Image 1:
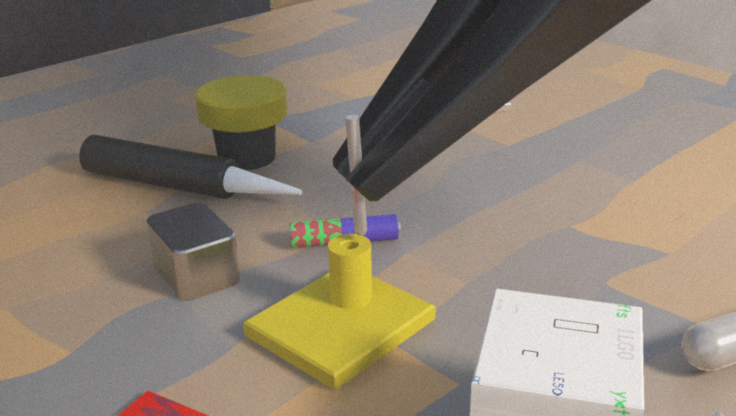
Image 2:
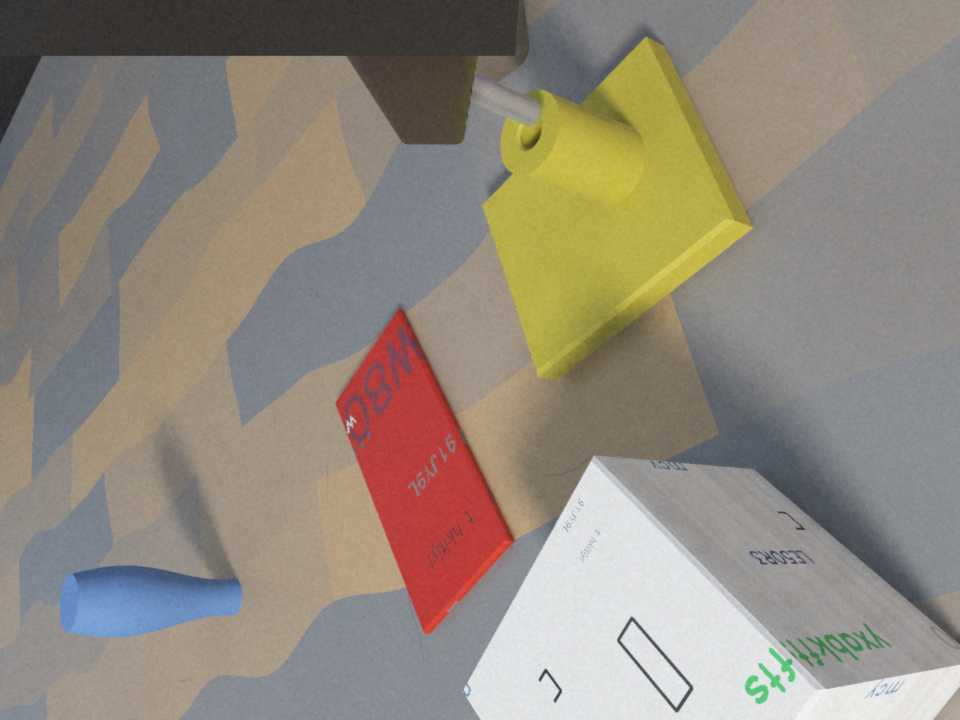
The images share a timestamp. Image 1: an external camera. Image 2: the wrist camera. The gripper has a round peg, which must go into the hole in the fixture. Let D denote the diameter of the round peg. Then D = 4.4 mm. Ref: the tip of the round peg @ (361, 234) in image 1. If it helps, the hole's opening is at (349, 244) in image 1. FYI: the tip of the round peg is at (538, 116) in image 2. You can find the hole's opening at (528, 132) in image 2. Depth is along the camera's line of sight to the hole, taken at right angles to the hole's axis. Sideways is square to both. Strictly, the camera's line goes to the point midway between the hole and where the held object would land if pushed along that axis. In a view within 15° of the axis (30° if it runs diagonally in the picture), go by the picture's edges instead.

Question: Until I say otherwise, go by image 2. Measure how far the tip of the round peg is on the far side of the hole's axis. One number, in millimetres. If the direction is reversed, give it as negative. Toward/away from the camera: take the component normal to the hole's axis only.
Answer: -3.7
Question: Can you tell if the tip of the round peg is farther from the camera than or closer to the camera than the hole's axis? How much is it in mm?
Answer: 3.7 mm closer
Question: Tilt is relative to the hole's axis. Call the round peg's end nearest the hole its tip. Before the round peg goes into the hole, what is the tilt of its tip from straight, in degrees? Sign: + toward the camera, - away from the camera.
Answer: +3°
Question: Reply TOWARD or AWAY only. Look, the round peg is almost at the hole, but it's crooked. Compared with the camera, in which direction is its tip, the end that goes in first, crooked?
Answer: TOWARD
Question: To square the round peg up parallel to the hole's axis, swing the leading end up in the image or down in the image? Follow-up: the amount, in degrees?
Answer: 2 degrees up
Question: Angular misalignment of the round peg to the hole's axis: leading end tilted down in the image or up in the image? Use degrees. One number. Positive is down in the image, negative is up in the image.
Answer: 2
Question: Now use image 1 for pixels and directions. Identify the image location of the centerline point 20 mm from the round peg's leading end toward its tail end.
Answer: (357, 182)
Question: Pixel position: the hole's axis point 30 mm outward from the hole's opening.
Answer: (346, 166)
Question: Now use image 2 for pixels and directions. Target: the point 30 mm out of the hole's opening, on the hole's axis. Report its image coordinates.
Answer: (384, 77)
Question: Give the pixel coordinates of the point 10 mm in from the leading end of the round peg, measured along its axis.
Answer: (492, 95)
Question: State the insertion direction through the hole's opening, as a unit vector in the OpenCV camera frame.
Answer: [0.76, 0.12, 0.63]
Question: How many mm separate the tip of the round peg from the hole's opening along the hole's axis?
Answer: 2.3 mm
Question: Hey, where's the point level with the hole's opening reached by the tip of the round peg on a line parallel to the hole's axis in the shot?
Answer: (548, 120)
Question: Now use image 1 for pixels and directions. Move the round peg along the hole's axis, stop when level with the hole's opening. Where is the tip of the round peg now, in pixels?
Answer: (361, 240)
